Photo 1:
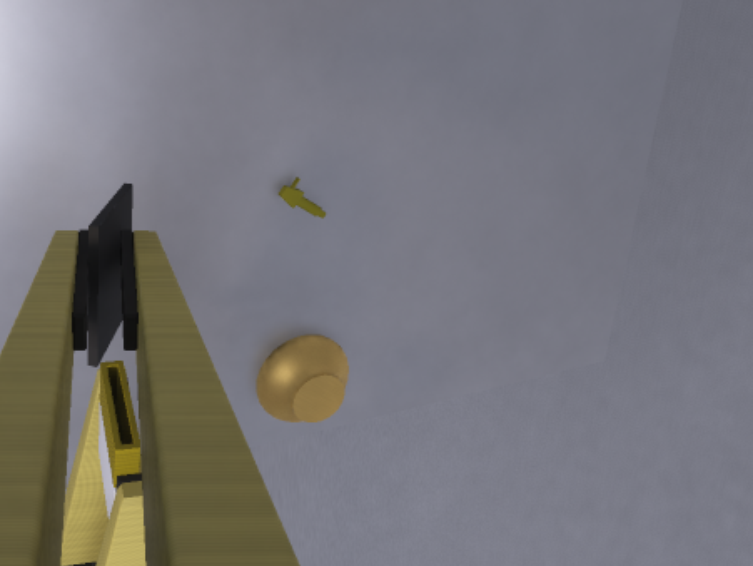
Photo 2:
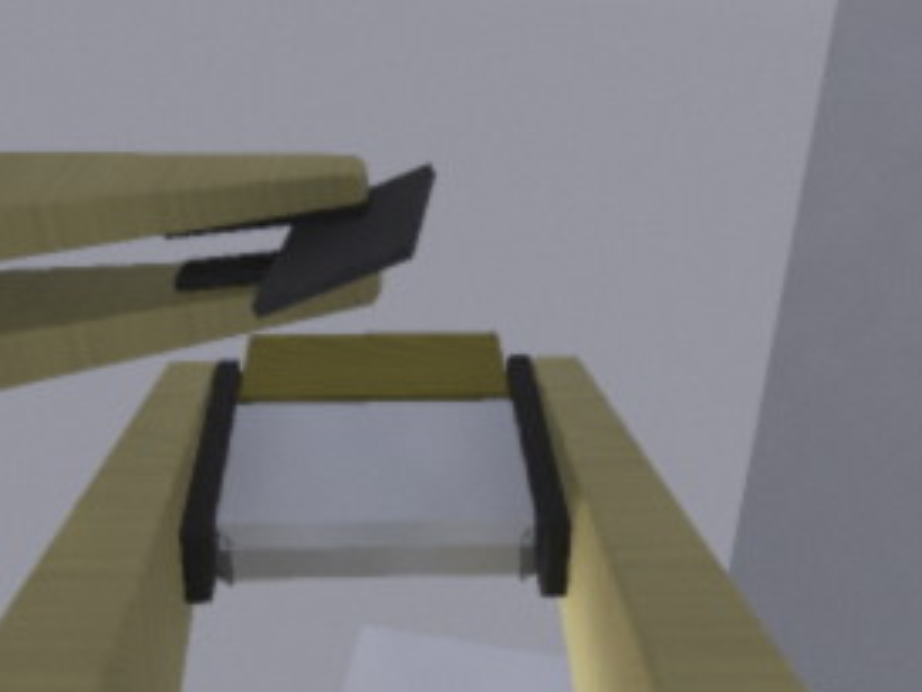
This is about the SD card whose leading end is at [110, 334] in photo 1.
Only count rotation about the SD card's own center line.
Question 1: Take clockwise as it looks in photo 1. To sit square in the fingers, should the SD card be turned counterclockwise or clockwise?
counterclockwise

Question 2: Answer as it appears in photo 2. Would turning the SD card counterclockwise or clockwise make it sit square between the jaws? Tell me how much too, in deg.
17.8° clockwise

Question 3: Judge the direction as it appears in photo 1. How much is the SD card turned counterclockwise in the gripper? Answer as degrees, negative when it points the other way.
-17.8

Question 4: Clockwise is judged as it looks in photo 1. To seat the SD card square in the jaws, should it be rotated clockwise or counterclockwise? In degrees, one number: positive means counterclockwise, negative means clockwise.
17.8
